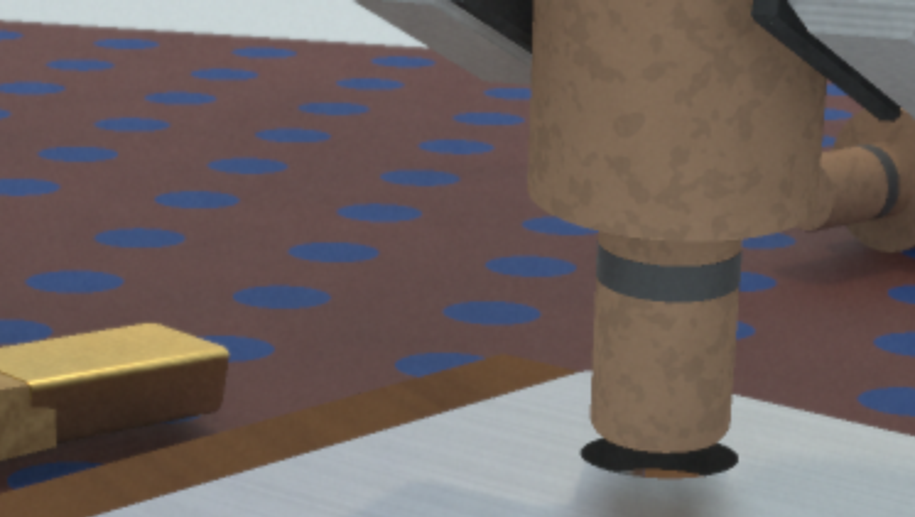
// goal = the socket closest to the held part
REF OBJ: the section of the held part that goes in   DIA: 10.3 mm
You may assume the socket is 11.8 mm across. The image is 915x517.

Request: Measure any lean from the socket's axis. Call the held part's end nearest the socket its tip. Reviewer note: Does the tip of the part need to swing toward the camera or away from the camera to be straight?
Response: The tip needs to swing 7° toward the camera.

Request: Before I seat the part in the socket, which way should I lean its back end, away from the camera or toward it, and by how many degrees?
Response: Away from the camera, by 7 degrees.

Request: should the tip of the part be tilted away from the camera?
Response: no
